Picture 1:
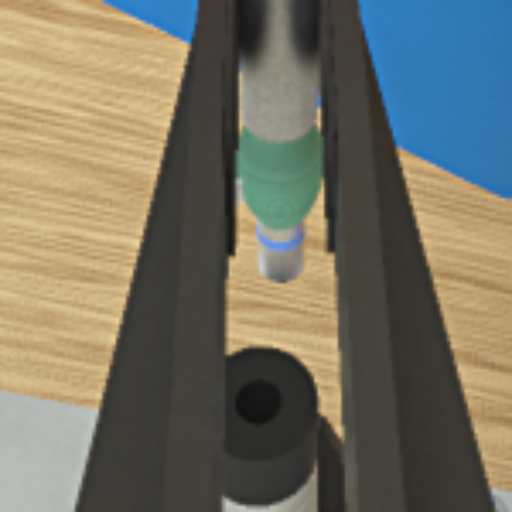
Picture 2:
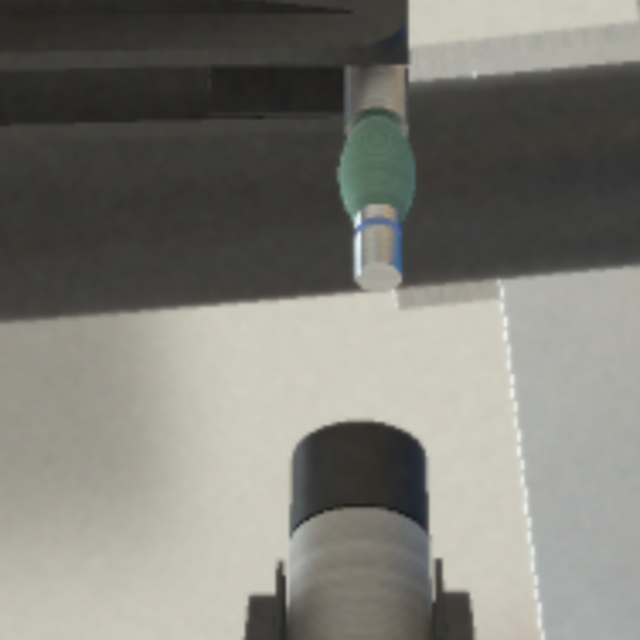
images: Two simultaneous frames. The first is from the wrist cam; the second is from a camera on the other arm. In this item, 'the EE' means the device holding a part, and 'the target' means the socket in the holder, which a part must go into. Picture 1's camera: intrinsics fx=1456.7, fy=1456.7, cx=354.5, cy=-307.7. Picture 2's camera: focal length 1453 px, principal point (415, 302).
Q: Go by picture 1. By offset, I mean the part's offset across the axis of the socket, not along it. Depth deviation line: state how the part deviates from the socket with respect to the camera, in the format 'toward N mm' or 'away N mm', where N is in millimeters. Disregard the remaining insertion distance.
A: away 3 mm

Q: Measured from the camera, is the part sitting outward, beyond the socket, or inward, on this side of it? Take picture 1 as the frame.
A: Outward
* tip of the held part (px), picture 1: (281, 262)
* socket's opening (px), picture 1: (258, 401)
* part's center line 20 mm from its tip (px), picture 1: (280, 157)
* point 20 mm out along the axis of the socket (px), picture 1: (255, 312)
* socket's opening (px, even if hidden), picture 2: (359, 460)
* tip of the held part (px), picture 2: (379, 278)
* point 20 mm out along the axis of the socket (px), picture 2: (358, 331)
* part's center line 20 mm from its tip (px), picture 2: (377, 170)
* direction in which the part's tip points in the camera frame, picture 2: [0.03, 0.75, -0.66]
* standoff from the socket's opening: 26 mm
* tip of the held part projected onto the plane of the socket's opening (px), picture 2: (381, 444)
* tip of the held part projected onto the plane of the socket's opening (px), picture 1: (283, 381)
